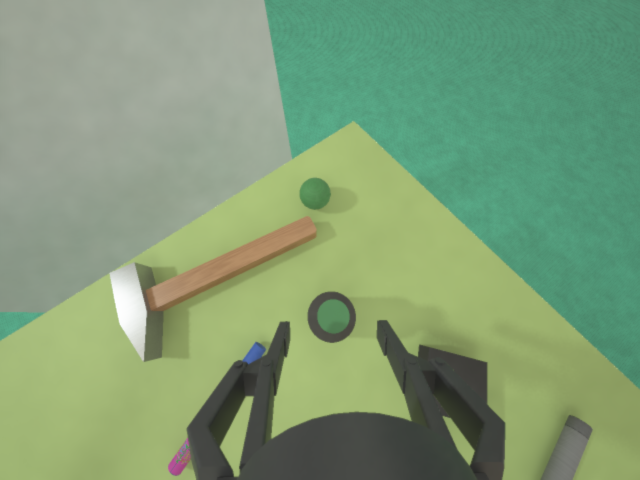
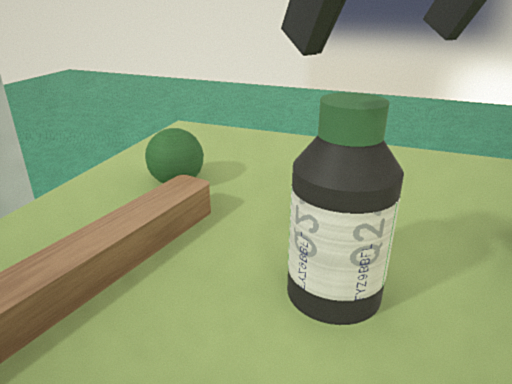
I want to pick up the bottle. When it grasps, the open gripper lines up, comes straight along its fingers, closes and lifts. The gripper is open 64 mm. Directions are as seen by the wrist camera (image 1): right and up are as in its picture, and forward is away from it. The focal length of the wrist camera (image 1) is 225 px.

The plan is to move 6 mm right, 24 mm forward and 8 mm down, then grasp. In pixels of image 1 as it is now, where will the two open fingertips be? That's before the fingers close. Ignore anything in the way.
(301, 328) and (376, 327)

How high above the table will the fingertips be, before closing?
102 mm

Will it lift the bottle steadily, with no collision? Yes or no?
No

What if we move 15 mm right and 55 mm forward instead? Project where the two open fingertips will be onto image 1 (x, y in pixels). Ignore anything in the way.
(312, 308) and (377, 307)

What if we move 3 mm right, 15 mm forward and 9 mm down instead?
(296, 334) and (376, 333)

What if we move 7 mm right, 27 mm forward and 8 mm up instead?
(302, 308) and (377, 307)

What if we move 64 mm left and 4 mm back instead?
(200, 332) and (288, 331)
